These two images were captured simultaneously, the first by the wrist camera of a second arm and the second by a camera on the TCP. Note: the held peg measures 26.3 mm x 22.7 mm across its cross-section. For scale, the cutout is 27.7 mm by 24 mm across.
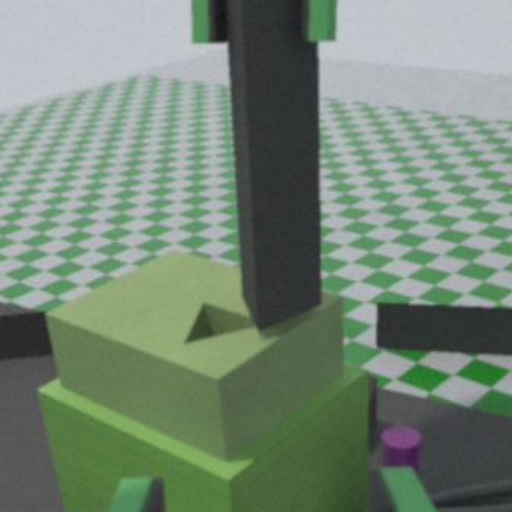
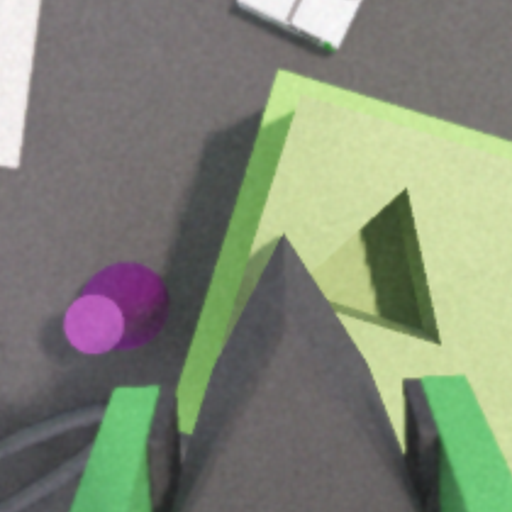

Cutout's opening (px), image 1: (219, 322)
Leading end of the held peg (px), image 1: (273, 312)
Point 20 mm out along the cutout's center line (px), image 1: (213, 262)
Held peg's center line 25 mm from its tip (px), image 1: (270, 234)
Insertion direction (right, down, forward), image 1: [0.08, 0.86, 0.51]
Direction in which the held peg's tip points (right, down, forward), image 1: [0.06, 0.88, 0.47]
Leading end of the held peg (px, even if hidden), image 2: (287, 321)
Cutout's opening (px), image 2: (378, 276)
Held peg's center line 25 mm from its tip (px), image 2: (288, 344)
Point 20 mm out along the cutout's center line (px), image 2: (388, 283)
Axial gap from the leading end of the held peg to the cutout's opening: 1.6 mm
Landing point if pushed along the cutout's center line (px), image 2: (287, 320)
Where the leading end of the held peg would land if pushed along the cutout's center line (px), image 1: (274, 317)
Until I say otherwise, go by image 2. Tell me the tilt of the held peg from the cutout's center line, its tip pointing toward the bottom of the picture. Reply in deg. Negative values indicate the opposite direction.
-3
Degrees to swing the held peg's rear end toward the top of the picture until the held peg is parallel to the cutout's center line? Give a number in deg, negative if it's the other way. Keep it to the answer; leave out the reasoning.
3
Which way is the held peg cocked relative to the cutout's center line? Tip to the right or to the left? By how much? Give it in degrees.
0°
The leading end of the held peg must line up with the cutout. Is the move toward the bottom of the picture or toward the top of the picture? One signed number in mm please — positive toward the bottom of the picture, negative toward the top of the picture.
-7.5
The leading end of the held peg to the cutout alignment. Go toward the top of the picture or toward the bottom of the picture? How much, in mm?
7.5 mm up
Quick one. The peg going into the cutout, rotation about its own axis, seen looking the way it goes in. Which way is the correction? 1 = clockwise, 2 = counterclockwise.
1
